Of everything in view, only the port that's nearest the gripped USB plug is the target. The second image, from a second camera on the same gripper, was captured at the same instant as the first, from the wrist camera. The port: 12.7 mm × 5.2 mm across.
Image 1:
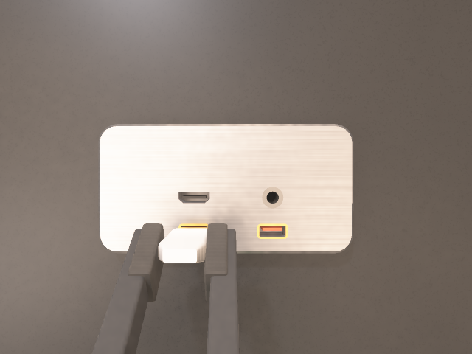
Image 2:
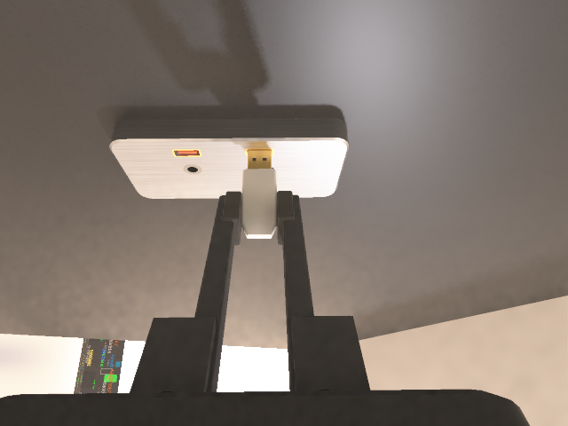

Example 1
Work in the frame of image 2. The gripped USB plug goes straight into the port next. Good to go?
Yes. It's lined up and straight, so guide it straight in.
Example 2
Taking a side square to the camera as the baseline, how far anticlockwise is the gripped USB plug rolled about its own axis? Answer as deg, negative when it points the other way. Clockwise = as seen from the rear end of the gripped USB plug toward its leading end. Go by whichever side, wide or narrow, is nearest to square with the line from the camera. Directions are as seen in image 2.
2
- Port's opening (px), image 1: (193, 231)
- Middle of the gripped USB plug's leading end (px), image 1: (193, 231)
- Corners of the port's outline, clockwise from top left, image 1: (180, 225), (207, 225), (207, 236), (180, 236)
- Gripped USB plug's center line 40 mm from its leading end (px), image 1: (182, 251)
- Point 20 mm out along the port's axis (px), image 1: (189, 239)
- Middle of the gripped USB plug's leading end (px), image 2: (259, 152)
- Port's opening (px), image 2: (259, 152)
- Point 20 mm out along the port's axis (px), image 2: (259, 186)
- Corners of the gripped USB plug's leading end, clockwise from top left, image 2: (247, 150), (271, 149), (271, 154), (248, 154)
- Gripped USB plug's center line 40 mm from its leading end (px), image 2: (259, 223)
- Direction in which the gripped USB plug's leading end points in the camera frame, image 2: [-0.01, -0.90, 0.43]
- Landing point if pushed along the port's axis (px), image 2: (259, 152)
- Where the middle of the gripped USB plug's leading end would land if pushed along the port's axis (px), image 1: (193, 231)
